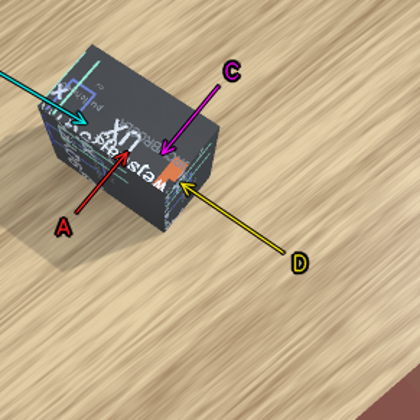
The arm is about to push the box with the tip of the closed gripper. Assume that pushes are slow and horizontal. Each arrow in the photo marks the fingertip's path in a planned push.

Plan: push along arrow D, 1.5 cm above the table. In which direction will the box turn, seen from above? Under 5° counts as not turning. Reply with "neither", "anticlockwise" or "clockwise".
neither
